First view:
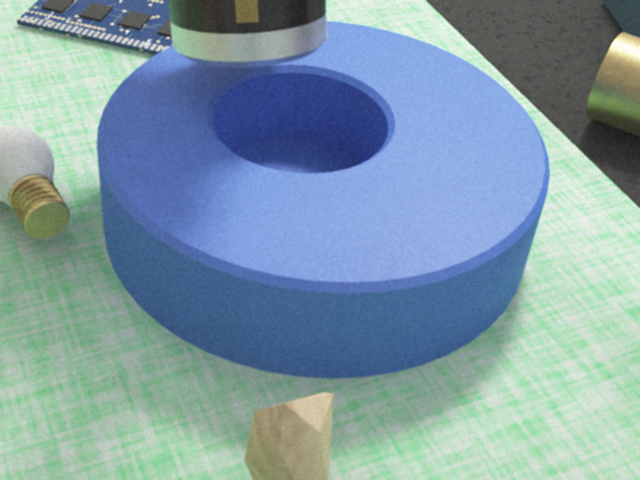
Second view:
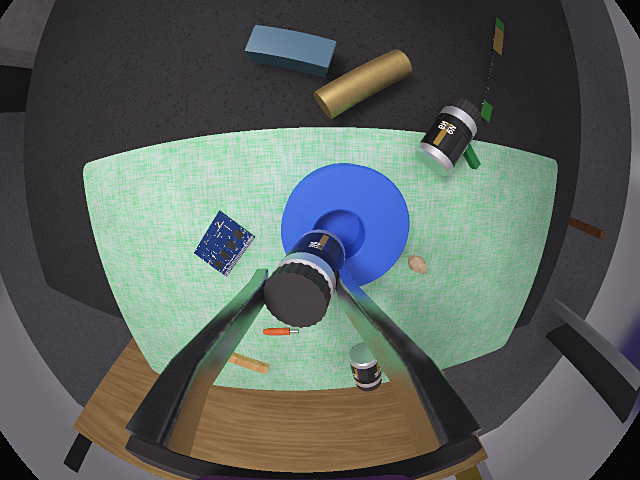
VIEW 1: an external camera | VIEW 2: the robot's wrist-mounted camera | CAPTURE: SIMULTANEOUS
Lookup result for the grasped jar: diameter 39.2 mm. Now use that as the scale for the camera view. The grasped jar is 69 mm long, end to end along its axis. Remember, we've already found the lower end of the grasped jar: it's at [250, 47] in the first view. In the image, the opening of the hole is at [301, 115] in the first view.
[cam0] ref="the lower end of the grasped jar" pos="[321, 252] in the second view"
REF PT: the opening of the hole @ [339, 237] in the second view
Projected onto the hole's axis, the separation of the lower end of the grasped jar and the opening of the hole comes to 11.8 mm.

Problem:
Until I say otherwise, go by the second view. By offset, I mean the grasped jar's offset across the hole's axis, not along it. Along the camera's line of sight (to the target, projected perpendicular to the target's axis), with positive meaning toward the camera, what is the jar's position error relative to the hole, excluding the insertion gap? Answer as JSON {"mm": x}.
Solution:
{"mm": -3.4}
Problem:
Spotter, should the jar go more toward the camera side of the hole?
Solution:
Yes
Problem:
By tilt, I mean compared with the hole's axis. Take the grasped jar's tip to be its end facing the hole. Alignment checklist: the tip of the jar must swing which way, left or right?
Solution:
left
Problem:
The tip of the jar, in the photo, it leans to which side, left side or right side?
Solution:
right
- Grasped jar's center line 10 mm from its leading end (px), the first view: [248, 8]
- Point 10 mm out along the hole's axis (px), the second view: [341, 241]
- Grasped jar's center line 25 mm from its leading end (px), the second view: [313, 266]
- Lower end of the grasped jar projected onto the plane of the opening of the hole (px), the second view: [320, 246]
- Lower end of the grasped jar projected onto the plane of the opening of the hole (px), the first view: [249, 86]
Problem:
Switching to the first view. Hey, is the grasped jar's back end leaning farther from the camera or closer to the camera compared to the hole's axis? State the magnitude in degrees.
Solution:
15° farther
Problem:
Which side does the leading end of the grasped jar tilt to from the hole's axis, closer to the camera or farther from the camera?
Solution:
Closer
